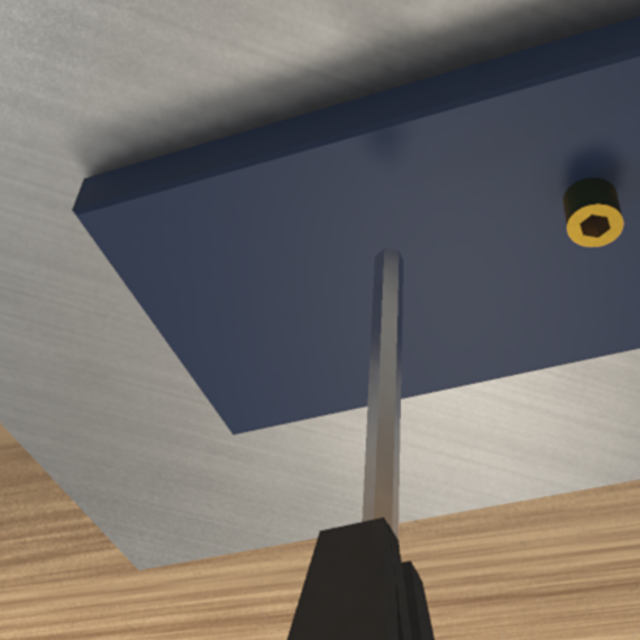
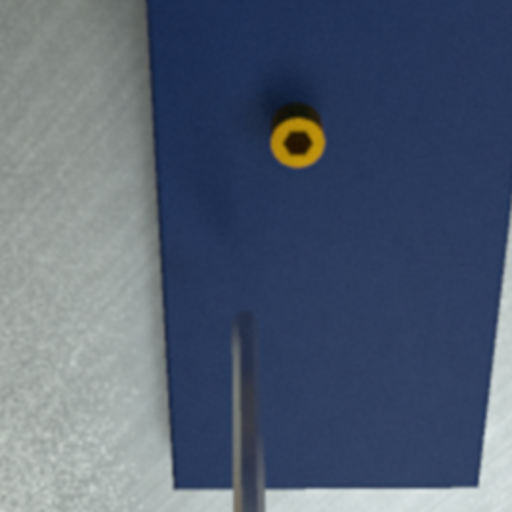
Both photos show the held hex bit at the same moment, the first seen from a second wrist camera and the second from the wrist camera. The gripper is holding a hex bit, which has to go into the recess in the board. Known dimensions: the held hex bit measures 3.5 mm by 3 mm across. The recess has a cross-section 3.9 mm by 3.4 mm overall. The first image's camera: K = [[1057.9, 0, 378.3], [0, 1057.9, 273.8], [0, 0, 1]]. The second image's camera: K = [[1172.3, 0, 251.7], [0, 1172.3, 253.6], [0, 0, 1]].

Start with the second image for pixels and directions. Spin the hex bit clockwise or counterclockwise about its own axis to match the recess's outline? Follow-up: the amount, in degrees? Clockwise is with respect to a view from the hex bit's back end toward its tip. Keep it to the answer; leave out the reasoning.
0°
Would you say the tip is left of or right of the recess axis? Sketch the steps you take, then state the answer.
Tip at (245, 319), recess at (297, 143)
Gap along the axis ≈ 4.4 mm
Pushed straight in, it lands at (245, 301)
Its miss has a component of 56.6 px left
Scale that way ≈ 7.7 px/mm
Offset = 56.6 / 7.7 = 7.4 mm
Answer: left
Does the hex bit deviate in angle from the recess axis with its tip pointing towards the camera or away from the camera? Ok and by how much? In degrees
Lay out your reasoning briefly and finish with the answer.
If it were straight, the hex bit would be seen about 34° from end-on
It's seen about 34° from end-on
Its back end leans 34 - 34 = 0°
Answer: 0°
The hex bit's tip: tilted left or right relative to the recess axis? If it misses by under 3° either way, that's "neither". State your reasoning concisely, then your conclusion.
Tip at (245, 319)
30 mm back along its center line: (248, 474)
If it were straight, that would be at (244, 472)
The difference has a component of 4.4 px right
At about 9.11 px/mm, that's 4.4 / 9.11 = 0.5 mm
Its back end leans asin(0.5 / 30) = 1° that way, so its tip points left
Answer: neither
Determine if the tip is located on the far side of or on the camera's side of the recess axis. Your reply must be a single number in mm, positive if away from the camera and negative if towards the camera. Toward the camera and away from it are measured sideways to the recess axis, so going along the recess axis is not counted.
23.3
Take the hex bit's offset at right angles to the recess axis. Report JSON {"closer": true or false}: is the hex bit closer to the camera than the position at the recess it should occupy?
{"closer": false}
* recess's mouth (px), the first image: (595, 226)
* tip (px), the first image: (389, 257)
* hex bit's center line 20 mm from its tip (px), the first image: (384, 389)
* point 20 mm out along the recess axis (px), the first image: (618, 349)
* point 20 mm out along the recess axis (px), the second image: (304, 221)
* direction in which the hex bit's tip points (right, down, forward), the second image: [-0.02, -0.52, 0.86]
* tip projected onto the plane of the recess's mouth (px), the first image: (390, 232)
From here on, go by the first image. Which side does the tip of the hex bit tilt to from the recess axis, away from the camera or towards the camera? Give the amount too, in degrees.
1° towards
